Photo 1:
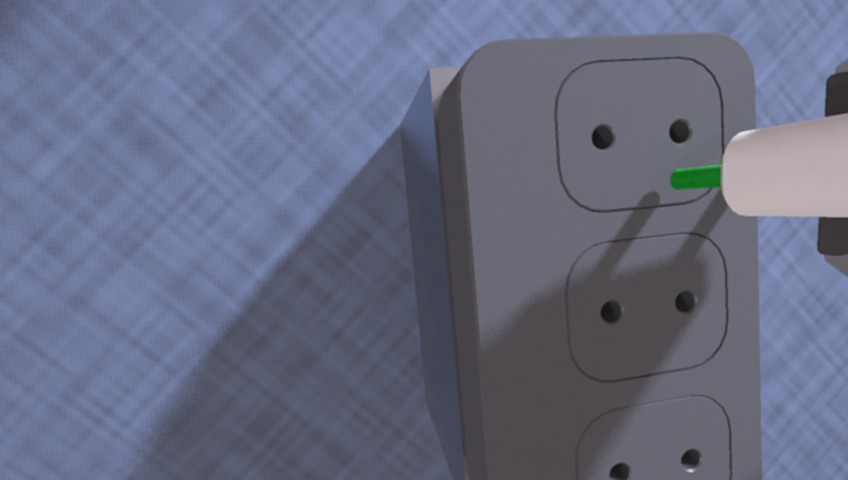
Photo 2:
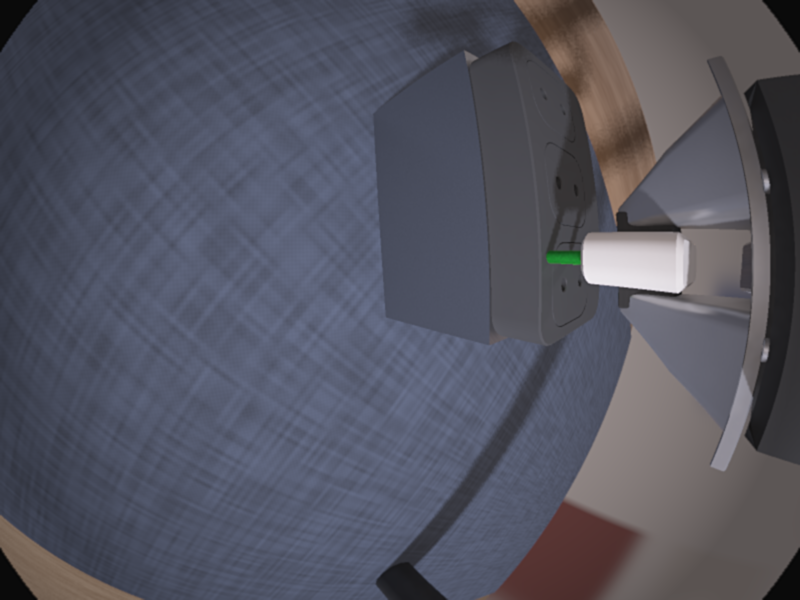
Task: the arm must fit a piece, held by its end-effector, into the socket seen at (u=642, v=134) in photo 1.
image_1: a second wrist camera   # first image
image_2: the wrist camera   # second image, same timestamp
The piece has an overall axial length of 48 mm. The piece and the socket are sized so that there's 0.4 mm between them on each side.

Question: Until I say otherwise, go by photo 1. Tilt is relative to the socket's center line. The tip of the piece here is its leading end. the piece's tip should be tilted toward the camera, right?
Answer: no
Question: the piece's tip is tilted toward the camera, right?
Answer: yes
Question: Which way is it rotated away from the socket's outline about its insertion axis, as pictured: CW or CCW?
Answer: CW
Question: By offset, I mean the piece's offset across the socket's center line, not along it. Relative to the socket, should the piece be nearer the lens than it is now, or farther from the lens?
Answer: Nearer
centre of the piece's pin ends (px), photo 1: [708, 178]
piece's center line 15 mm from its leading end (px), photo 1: [780, 172]
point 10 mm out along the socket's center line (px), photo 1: [675, 126]
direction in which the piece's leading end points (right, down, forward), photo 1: [-0.29, -0.07, 0.96]
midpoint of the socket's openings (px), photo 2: [572, 282]
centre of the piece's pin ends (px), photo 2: [562, 256]
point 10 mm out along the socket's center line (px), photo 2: [594, 284]
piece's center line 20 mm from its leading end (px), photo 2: [611, 258]
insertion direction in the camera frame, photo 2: [-0.57, -0.10, 0.82]
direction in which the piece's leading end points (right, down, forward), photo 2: [-0.45, -0.11, 0.89]
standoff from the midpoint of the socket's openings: 1.7 mm
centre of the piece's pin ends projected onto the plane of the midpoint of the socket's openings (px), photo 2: [558, 256]
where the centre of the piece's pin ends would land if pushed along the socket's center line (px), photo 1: [702, 178]
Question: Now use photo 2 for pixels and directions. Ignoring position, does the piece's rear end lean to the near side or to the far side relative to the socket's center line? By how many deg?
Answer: 8° to the near side
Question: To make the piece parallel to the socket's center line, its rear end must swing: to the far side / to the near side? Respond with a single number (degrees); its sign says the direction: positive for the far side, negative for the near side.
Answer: 8
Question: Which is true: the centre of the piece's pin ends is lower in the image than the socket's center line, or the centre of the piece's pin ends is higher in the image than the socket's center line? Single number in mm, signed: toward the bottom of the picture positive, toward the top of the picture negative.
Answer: -9.7
